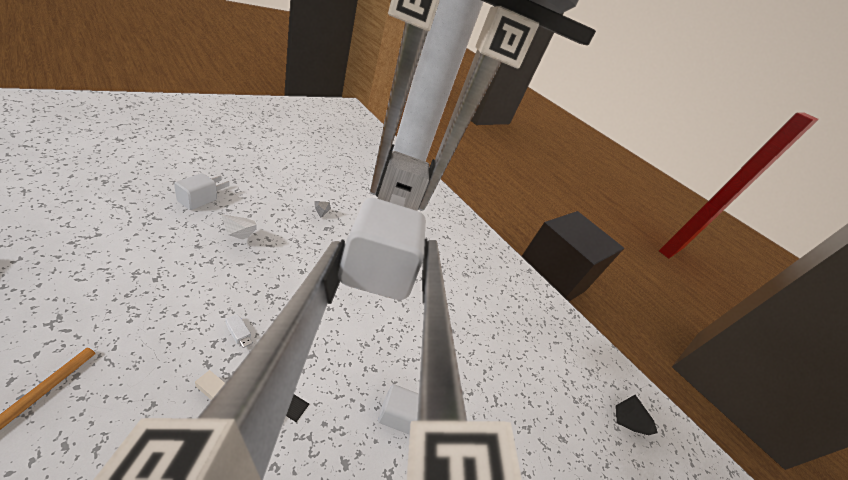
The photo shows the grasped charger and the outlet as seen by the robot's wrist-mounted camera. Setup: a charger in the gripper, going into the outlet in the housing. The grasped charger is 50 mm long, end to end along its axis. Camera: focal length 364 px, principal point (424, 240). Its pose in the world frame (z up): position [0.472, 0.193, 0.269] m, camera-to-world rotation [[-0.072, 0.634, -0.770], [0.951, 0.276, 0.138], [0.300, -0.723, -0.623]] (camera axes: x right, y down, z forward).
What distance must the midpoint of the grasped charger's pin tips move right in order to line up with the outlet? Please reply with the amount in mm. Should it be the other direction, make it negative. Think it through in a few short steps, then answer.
Leading end at (394, 209), outlet at (399, 198)
Gap along the axis ≈ 10.7 mm
Pushed straight in, it lands at (396, 199)
Its miss has a component of 2.8 px left
Scale that way ≈ 2.06 px/mm
Offset = 2.8 / 2.06 = 1.4 mm
Final answer: 1.4

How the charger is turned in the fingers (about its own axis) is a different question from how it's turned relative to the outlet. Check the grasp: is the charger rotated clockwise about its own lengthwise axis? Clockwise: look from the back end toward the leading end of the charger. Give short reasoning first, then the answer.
Across its leading end, its midline runs from (388, 207) to (401, 211)
Square in the fingers, that would run from (387, 209) to (401, 209)
So it's rolled about 20° clockwise
Final answer: Yes

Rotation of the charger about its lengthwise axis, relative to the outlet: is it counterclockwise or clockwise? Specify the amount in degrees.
Counterclockwise, 2°

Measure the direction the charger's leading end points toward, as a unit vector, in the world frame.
[-0.98, 0.02, -0.19]

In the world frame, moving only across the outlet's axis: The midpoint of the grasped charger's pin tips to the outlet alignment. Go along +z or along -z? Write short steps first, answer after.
Move right ≈ 1.4 mm, along [-0.01, 1.00, 0.09]
Move to the far side ≈ -1.0 mm, along [0.15, 0.09, -0.98]
z: 1.4 × 0.09 + -1.0 × -0.98 = 1.1 mm
Final answer: +z

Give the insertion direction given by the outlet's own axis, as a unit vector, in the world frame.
[-0.99, 0.00, -0.15]

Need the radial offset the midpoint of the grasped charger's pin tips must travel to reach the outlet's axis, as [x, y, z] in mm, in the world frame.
[-0.2, 1.3, 1.1]

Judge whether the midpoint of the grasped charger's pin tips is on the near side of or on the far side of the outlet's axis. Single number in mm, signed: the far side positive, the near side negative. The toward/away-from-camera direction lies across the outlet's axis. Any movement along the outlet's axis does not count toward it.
1.0

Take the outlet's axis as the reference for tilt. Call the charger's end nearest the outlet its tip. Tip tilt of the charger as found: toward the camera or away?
As found, the tip is tilted 2° away from the camera.

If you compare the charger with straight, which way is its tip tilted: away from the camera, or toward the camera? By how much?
Away from the camera, 2 degrees
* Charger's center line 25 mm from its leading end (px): (388, 234)
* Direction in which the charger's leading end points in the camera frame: [0.03, -0.48, 0.87]
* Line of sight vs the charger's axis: 25°
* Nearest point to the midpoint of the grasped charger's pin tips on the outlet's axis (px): (397, 208)
